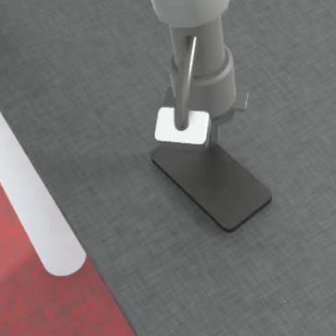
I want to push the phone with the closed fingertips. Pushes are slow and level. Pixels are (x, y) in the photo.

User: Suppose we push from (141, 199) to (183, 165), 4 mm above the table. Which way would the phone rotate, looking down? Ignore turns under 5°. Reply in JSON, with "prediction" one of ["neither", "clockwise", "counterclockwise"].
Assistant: {"prediction": "clockwise"}

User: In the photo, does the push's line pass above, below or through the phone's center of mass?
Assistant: Above it

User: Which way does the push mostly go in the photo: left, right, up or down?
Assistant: right
